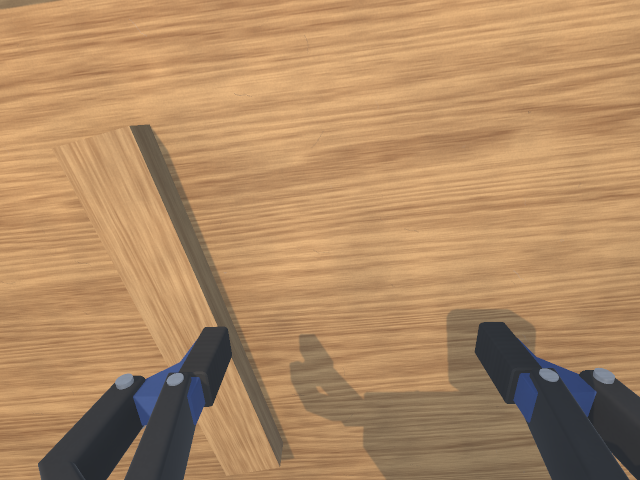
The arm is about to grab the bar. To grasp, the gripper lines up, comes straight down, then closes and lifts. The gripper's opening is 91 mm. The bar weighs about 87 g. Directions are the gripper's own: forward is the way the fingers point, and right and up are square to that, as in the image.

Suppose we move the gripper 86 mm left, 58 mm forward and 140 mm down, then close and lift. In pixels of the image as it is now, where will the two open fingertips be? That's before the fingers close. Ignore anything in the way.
(159, 451) and (287, 451)

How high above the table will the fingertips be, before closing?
6 mm

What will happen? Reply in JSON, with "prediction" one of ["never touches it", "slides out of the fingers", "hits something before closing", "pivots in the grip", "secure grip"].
{"prediction": "secure grip"}

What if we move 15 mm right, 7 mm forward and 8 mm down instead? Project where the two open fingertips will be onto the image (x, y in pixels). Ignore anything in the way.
(275, 347) and (505, 344)

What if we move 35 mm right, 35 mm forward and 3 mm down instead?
(323, 296) and (519, 292)

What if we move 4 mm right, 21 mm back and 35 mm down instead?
(238, 462) and (499, 461)
